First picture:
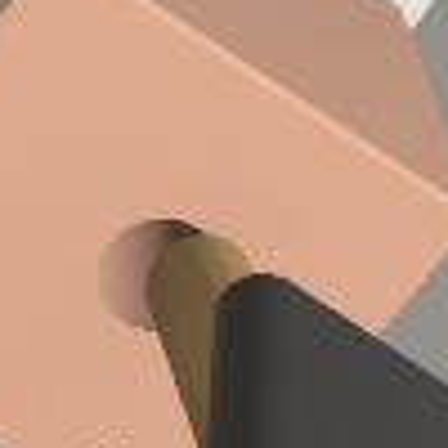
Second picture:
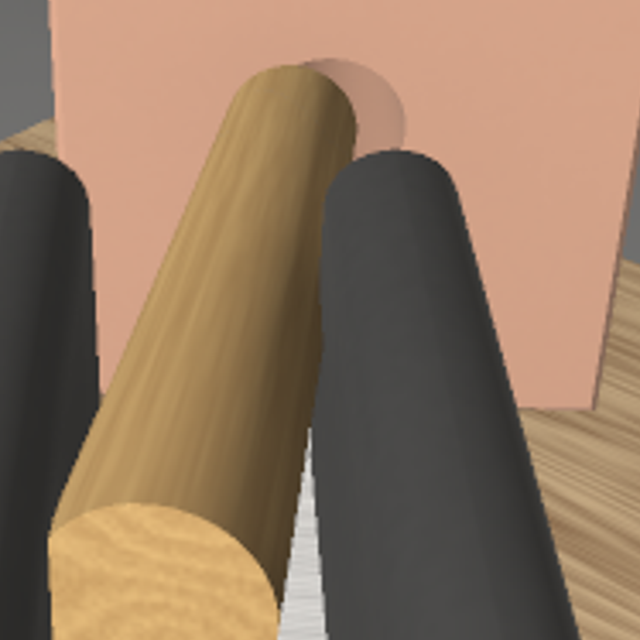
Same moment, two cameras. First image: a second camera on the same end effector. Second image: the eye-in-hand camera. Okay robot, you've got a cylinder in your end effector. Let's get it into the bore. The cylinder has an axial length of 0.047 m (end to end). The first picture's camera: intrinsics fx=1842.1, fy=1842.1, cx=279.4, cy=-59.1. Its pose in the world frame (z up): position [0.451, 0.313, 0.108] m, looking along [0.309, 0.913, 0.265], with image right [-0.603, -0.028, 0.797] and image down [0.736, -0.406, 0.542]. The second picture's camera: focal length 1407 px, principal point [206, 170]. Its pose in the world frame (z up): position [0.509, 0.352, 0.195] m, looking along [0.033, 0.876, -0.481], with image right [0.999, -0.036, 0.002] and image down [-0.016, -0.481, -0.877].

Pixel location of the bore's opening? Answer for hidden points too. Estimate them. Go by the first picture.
[161, 275]
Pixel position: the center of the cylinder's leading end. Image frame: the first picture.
[198, 283]
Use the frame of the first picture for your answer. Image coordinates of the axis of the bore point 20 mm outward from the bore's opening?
[167, 426]
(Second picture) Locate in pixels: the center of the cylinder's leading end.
[291, 128]
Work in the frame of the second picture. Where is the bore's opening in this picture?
[328, 129]
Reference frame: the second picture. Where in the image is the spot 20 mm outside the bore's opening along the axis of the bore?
[337, 299]
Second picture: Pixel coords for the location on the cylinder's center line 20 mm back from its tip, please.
[253, 259]
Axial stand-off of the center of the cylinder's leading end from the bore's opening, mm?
3 mm
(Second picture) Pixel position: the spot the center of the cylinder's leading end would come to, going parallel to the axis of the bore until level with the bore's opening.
[291, 106]
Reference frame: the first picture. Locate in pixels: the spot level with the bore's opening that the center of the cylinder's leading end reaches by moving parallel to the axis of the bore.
[197, 262]
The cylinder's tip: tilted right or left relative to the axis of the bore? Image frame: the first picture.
Left
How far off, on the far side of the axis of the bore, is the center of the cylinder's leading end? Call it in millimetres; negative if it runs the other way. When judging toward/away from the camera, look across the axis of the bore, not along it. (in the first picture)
-1
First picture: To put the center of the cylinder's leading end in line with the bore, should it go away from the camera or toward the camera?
Away
